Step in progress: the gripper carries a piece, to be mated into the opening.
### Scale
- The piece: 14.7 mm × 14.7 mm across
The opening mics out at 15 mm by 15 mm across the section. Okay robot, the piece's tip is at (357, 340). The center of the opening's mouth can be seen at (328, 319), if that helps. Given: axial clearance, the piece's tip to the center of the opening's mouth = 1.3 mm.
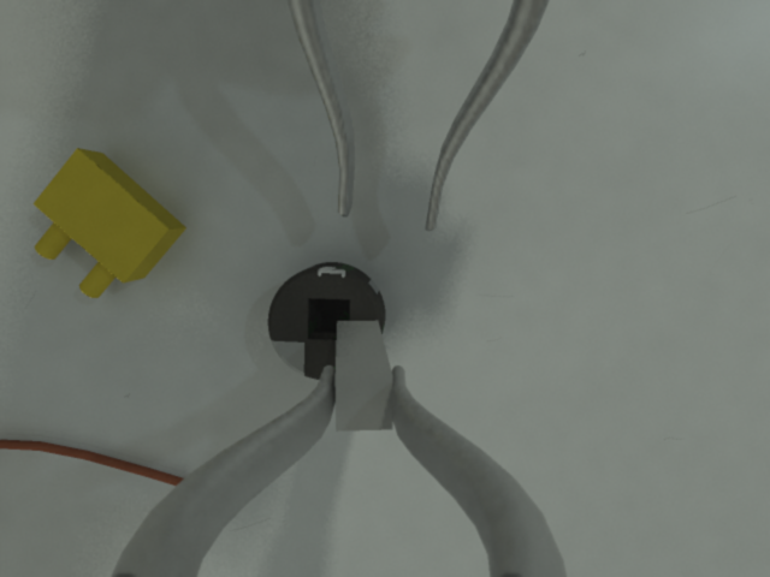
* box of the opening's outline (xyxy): [307, 298, 349, 340]
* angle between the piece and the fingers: 4.4 degrees
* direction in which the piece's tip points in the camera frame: [-0.07, -0.17, 0.98]
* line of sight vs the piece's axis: 14.9 degrees
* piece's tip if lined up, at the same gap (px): (328, 320)
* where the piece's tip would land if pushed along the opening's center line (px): (358, 339)
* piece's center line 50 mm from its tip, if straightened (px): (340, 379)
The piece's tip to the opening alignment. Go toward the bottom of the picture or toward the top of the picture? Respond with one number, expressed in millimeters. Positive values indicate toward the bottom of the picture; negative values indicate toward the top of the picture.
-7
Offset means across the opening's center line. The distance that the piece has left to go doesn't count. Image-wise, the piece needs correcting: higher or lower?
Higher
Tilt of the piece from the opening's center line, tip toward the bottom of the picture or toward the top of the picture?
up
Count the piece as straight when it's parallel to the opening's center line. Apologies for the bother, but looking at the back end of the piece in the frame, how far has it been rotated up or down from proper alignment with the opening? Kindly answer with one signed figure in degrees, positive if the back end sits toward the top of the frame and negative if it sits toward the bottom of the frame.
-2.5°
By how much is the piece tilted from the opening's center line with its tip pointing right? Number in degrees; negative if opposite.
-7.1
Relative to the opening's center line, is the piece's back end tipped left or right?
right
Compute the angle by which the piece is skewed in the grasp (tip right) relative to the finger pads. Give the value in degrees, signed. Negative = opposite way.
-4.1
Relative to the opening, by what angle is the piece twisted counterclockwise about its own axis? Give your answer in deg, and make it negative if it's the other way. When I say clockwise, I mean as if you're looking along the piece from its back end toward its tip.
1.9
